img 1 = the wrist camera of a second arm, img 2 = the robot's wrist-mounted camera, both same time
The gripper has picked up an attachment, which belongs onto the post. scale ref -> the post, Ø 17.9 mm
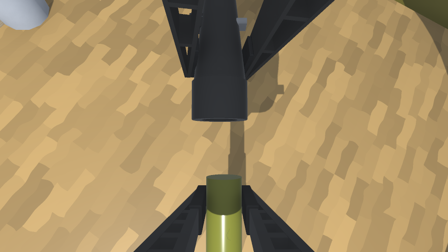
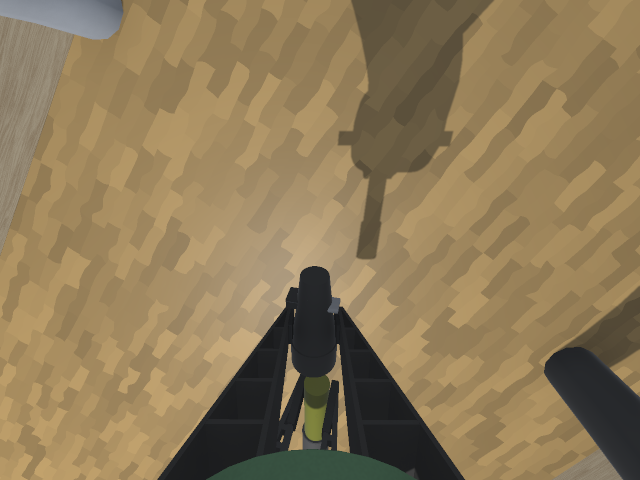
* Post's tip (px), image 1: [224, 176]
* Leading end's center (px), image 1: [219, 120]
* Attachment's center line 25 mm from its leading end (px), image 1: [219, 71]
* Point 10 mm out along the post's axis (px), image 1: [224, 156]
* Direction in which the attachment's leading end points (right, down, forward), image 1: [0.00, 1.00, -0.05]
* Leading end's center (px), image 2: [313, 357]
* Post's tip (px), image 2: [316, 383]
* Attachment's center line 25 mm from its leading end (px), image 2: [314, 331]
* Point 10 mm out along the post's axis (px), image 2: [317, 374]
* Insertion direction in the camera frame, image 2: [-0.02, 0.82, 0.57]
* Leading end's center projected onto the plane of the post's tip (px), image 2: [313, 383]
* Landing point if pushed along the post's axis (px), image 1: [219, 177]
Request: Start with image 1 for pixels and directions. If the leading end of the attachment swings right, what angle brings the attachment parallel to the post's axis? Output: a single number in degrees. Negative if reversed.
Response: 0
